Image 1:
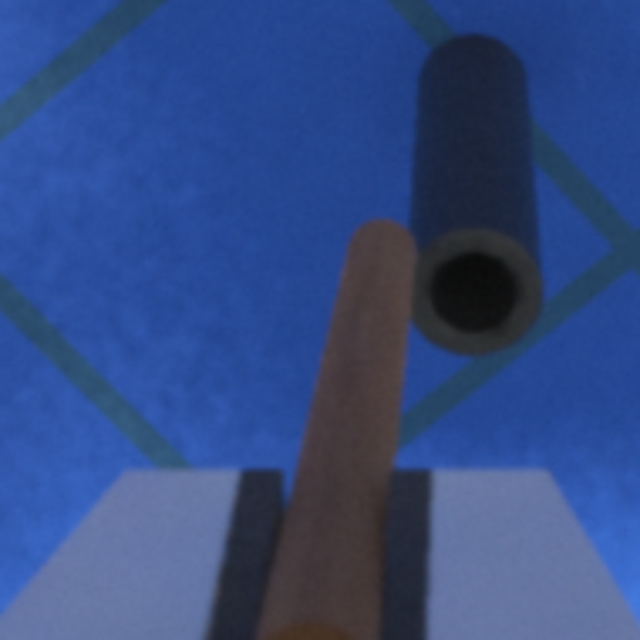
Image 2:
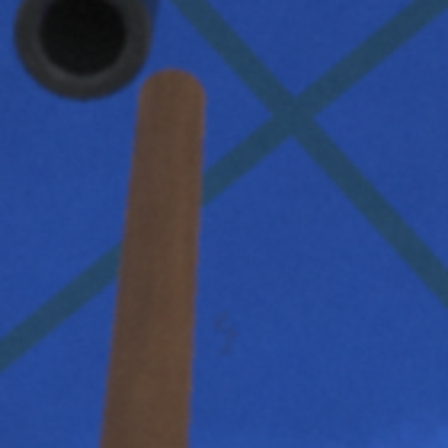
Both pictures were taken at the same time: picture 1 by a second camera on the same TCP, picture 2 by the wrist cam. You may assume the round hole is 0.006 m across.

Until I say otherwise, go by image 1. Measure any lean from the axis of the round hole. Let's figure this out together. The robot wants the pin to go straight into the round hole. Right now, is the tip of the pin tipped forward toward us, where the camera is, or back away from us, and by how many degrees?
Back away from us, 12 degrees.

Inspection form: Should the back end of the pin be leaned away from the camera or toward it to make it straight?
The back end should be leaned 12° away from the camera.

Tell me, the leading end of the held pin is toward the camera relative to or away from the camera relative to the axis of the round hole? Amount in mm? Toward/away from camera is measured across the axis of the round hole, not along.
Toward, 3.7 mm

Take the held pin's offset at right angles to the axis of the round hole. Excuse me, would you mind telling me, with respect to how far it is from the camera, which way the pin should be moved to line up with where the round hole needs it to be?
Farther from the camera

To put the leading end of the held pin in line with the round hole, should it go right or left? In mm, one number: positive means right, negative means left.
6.4

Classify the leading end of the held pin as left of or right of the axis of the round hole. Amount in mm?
Left, 6.4 mm
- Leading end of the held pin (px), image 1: (381, 252)
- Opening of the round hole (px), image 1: (473, 296)
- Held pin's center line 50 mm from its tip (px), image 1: (336, 524)
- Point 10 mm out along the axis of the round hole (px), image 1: (474, 367)
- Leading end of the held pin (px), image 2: (172, 98)
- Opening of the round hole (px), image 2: (82, 36)
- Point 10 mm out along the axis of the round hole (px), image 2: (69, 78)
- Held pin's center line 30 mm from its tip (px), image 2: (150, 364)
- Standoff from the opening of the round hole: 1.5 mm
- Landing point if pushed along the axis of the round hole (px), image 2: (172, 91)
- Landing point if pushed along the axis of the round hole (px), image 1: (382, 242)

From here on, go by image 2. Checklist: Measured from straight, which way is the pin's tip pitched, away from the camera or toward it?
The tip is pitched 11° toward the camera.

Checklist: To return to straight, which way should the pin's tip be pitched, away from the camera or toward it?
The tip should be pitched 11° away from the camera.
